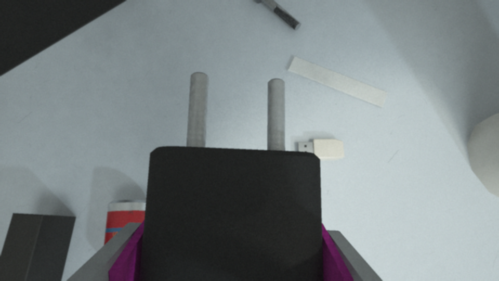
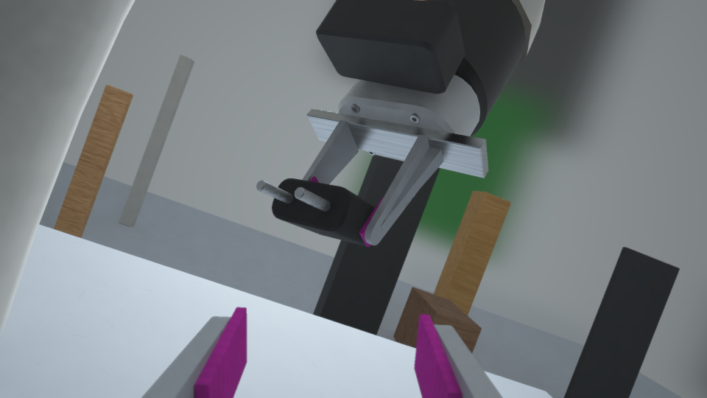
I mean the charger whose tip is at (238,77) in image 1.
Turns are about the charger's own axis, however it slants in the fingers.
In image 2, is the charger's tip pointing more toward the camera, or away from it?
Toward

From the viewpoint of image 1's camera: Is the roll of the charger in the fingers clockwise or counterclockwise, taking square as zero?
Clockwise

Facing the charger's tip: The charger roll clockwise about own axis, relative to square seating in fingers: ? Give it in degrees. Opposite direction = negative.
-6

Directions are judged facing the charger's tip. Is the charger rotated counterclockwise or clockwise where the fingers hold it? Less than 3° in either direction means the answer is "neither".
Counterclockwise

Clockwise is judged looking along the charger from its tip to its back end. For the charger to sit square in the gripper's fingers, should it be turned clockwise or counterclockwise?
Clockwise
